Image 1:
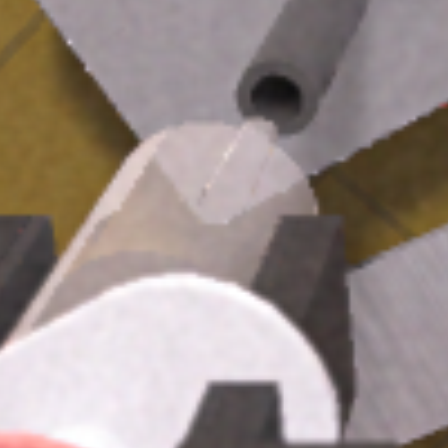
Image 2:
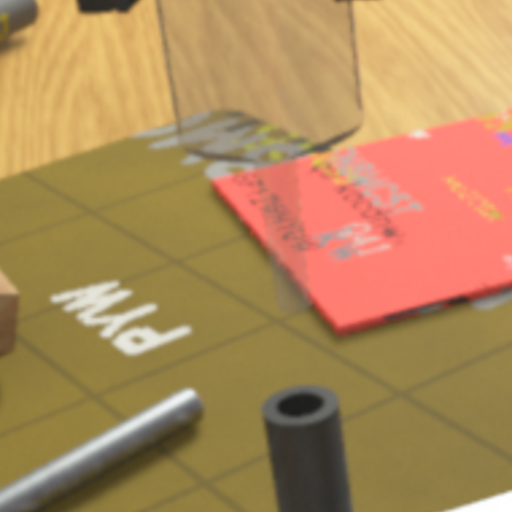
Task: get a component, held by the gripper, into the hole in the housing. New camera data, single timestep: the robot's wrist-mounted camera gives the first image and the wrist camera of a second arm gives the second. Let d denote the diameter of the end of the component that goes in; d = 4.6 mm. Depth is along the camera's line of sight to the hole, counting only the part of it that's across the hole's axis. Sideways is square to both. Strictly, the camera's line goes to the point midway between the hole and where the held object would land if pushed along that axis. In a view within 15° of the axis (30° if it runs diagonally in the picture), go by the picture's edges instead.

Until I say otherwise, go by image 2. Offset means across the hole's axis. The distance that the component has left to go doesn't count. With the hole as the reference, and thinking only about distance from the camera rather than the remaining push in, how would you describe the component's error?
Further from the camera than the target

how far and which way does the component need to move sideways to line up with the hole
0.9 mm left

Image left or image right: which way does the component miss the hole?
Image right

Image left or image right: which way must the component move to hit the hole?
Image left
